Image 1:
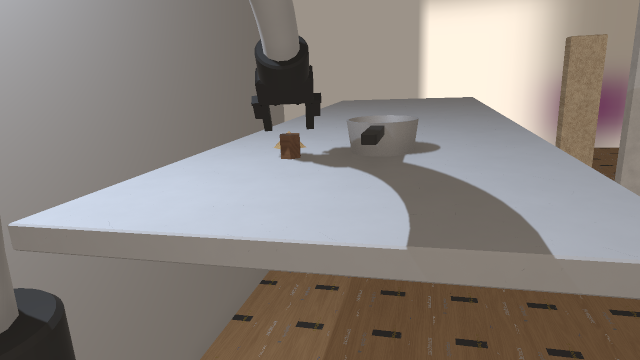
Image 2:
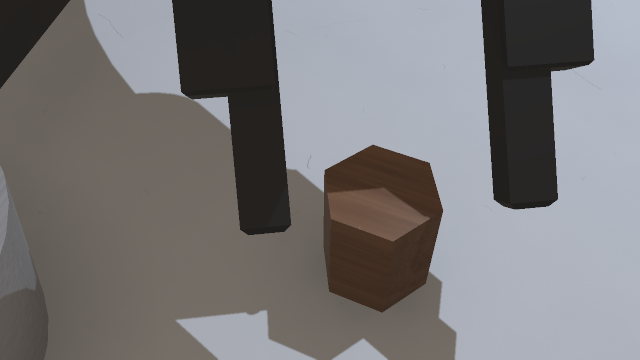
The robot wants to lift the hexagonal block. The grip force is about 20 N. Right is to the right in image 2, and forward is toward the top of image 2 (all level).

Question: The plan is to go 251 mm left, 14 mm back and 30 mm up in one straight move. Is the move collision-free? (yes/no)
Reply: no
